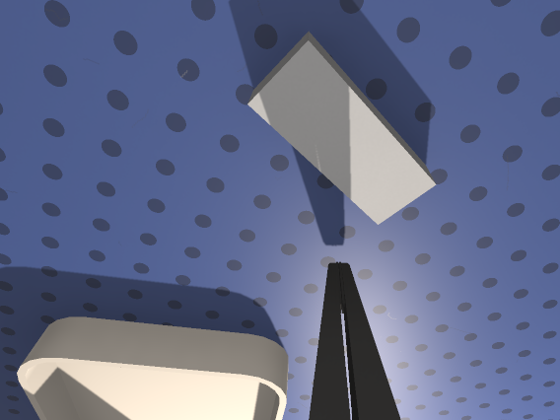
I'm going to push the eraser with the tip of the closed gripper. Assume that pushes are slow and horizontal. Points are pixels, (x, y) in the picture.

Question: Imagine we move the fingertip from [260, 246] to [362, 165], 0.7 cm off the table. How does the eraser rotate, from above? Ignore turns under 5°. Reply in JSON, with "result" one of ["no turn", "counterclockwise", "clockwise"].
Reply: {"result": "counterclockwise"}
